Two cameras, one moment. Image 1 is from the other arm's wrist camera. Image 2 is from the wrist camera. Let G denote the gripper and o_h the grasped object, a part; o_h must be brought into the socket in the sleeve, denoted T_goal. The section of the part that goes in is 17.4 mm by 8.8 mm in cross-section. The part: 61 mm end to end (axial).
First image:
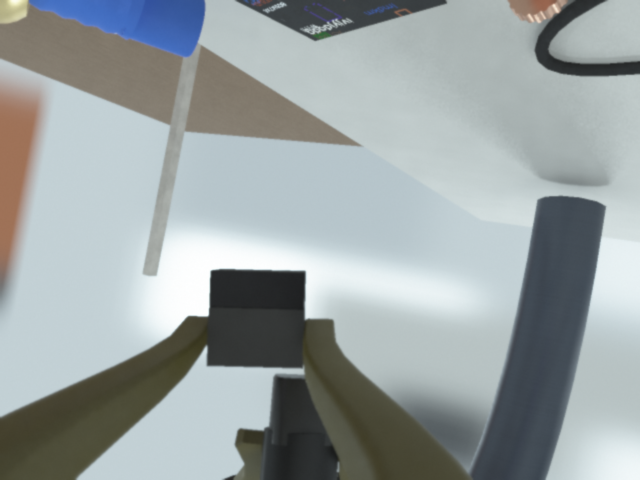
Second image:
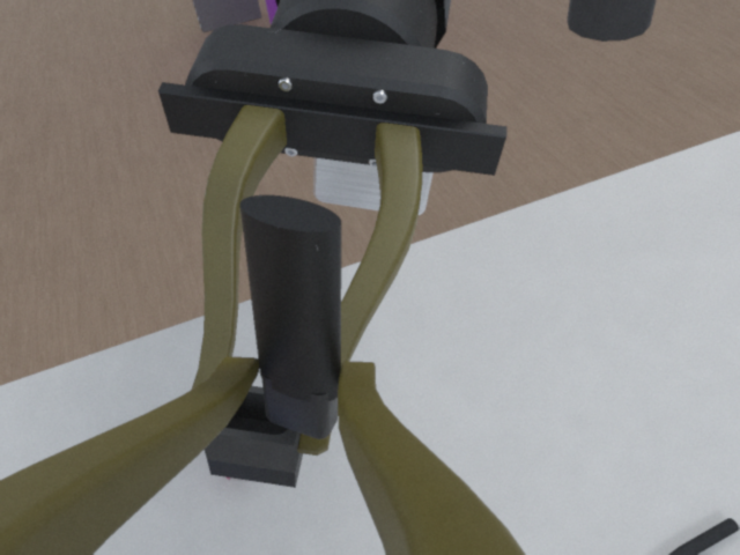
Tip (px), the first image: (306, 376)
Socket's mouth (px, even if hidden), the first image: (258, 361)
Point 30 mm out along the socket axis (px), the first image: (254, 476)
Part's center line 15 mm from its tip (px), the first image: (302, 435)
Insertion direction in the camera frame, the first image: [0.03, -1.00, 0.03]
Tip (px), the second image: (301, 417)
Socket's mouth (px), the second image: (254, 411)
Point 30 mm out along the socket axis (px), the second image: (245, 339)
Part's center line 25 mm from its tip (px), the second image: (297, 347)
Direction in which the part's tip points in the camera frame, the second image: [-0.03, 0.77, 0.63]
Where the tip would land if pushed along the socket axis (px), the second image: (302, 426)
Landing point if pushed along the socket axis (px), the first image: (307, 360)
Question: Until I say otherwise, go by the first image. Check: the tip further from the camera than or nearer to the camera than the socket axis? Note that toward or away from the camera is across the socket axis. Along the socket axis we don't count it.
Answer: Further
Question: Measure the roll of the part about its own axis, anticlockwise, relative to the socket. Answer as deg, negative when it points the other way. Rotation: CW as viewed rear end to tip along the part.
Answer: -15
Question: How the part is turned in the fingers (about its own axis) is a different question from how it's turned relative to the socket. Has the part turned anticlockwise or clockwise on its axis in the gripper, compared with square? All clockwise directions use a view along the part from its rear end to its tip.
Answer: Clockwise
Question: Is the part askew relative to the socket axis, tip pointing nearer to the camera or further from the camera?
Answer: Further
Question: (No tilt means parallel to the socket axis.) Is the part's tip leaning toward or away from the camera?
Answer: It's leaning away from the camera.
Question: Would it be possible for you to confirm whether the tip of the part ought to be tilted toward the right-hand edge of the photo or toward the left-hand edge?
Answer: It ought to be tilted toward the left-hand edge.
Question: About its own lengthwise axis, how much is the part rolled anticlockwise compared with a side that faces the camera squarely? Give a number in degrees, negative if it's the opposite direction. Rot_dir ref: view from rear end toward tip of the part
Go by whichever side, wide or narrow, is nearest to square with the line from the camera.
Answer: -15
